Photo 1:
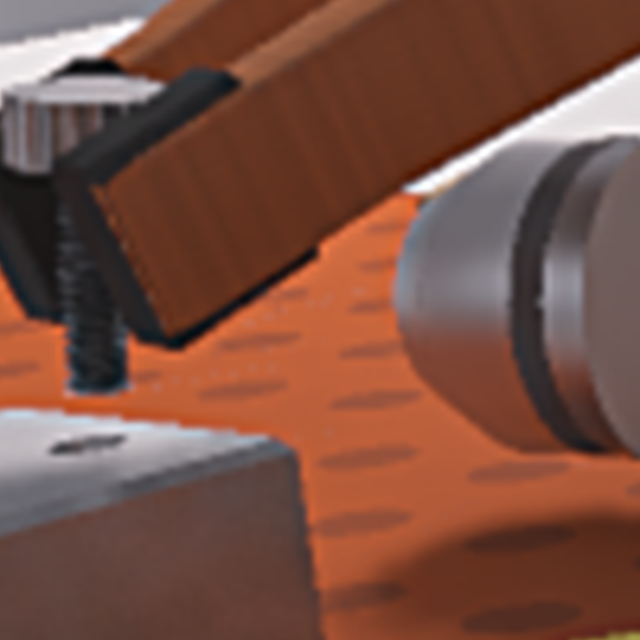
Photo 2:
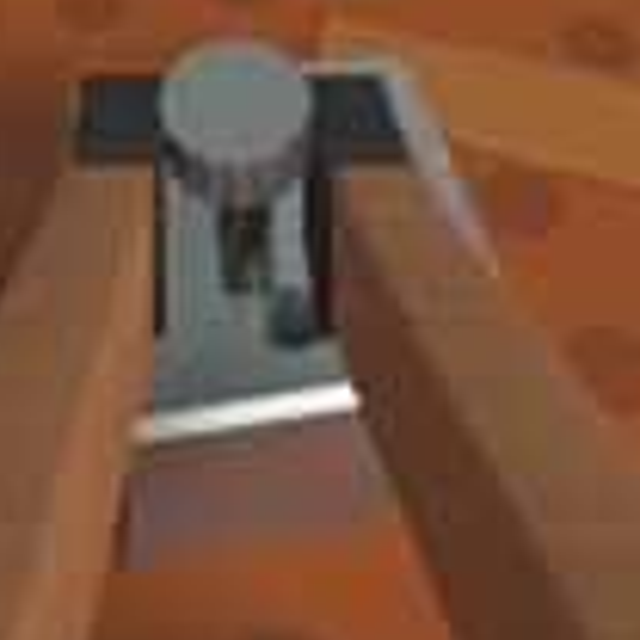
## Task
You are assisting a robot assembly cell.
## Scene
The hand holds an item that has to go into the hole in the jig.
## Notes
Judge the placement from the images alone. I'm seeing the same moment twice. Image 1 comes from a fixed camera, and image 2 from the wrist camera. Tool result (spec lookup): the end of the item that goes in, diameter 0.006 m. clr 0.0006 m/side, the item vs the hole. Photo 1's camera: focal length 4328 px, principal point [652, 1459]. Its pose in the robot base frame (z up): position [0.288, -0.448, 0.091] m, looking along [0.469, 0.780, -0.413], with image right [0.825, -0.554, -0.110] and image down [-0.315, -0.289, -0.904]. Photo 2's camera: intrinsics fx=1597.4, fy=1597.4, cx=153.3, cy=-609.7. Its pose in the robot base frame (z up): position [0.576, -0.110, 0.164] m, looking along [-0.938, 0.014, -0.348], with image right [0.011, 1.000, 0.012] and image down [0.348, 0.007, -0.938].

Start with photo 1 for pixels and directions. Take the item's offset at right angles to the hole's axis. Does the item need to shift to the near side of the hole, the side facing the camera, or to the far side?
far
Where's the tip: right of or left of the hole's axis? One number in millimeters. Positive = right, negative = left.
2
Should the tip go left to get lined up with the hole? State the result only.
Yes
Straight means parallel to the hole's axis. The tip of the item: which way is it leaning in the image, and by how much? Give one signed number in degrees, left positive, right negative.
7°
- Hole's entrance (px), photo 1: [86, 444]
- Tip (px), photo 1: [98, 390]
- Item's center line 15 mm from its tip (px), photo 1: [90, 215]
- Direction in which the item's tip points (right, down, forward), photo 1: [-0.01, 0.90, 0.44]
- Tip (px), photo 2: [248, 279]
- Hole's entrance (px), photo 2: [289, 318]
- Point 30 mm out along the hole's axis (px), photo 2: [302, 87]
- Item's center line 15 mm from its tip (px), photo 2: [241, 176]
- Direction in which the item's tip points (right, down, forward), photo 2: [0.08, 0.90, 0.43]
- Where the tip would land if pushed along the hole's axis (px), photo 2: [247, 317]
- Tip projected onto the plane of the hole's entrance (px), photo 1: [108, 449]
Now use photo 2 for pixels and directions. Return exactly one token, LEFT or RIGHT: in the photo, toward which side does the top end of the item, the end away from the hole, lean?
LEFT
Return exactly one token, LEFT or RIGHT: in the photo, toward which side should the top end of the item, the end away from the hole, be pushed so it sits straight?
RIGHT
